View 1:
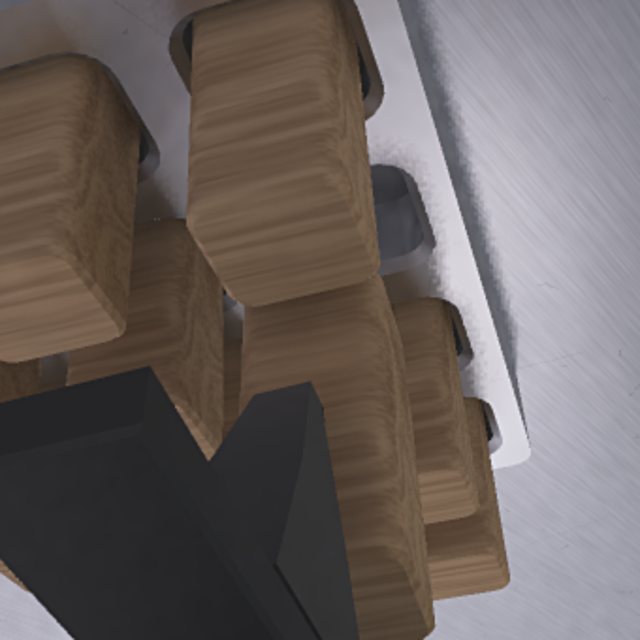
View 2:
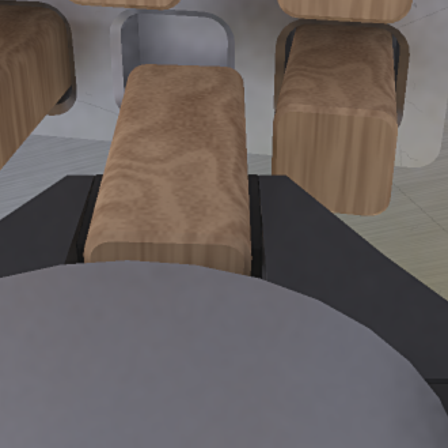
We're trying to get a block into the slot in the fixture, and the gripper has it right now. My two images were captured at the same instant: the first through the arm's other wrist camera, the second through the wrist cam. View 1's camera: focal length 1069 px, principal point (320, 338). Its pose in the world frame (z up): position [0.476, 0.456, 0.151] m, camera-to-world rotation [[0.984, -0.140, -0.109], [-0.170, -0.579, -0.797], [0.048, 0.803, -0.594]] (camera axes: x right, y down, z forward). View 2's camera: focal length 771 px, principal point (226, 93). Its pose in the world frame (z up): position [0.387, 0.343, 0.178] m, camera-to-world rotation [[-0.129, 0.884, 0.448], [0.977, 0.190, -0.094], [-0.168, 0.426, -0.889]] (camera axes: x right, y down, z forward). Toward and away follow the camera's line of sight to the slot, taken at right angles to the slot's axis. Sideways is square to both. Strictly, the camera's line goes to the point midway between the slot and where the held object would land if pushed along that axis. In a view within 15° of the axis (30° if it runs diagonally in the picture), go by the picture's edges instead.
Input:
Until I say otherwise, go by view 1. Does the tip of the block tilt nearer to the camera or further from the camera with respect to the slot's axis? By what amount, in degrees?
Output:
9.8° further
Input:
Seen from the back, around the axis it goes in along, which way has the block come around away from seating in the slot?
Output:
Clockwise
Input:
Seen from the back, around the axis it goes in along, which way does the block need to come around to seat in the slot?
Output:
Counterclockwise
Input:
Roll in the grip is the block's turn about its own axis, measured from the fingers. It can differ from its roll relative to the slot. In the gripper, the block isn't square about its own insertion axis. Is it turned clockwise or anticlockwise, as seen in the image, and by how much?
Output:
clockwise, 2.0°
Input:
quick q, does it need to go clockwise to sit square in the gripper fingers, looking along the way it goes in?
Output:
no
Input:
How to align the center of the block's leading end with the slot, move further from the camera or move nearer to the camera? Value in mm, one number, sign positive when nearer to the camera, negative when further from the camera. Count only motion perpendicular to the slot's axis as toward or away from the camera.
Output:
-8.1
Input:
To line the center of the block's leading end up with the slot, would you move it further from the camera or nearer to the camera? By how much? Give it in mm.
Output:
8.1 mm further
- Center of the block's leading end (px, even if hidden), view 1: (325, 324)
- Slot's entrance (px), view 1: (347, 230)
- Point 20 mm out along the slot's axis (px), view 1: (355, 318)
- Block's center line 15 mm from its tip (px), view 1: (328, 393)
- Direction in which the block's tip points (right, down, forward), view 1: [-0.03, -0.69, 0.72]
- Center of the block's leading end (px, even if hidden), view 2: (185, 114)
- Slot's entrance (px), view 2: (172, 69)
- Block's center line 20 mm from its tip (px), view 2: (180, 170)
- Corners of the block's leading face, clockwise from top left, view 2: (133, 66), (239, 69), (235, 159), (135, 156)
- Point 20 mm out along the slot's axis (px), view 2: (150, 108)
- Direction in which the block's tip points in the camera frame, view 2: [0.00, -0.46, 0.89]
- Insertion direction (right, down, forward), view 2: [0.17, -0.43, 0.89]
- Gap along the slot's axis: 26.9 mm
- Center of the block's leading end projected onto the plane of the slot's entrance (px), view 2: (211, 60)
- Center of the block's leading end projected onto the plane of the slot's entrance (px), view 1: (317, 201)
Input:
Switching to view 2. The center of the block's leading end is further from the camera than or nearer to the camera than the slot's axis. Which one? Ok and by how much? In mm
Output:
6.7 mm nearer
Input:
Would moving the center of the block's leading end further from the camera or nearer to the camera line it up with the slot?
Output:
Further
